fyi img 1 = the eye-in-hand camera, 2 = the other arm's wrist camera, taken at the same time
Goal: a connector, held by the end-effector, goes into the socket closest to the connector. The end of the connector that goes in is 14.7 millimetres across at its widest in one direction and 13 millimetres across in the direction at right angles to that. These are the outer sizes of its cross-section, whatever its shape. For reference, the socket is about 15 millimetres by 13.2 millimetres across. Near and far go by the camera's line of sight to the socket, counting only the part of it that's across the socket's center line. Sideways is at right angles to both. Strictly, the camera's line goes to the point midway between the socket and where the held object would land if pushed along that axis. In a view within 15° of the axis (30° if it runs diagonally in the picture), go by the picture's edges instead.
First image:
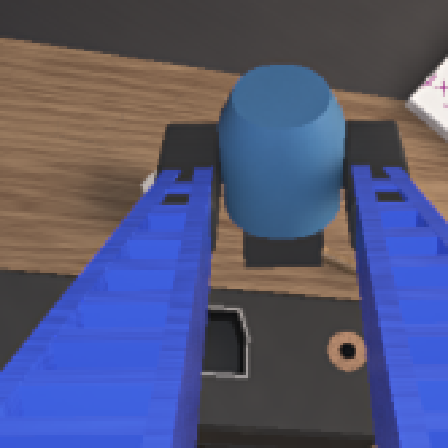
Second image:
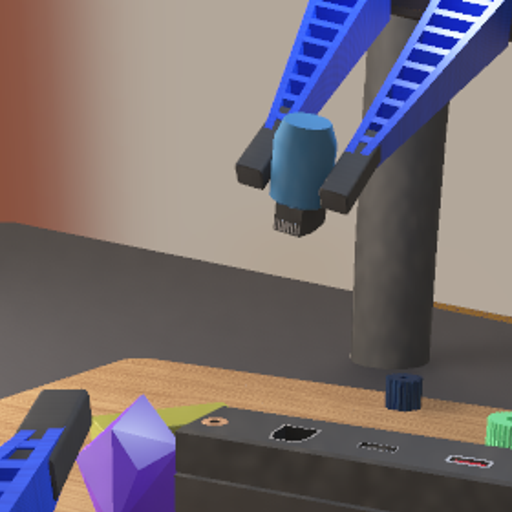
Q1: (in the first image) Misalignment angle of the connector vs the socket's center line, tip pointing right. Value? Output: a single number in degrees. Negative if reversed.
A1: 19

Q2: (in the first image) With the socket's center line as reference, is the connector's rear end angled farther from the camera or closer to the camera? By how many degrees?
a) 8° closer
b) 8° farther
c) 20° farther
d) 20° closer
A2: b
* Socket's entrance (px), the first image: (217, 340)
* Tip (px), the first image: (282, 233)
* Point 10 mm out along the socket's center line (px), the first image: (225, 328)
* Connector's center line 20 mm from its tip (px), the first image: (281, 155)
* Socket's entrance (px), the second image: (293, 433)
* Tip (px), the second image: (296, 225)
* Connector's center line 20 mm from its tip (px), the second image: (303, 164)
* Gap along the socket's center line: 69.3 mm
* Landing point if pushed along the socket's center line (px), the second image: (293, 434)
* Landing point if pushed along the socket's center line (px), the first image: (217, 340)
